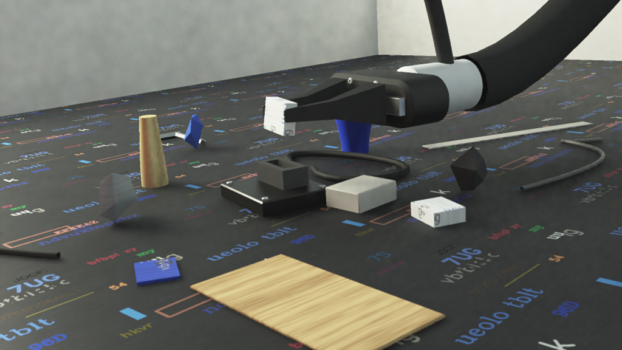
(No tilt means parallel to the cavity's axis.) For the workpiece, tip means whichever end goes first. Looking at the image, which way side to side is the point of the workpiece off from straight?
Left
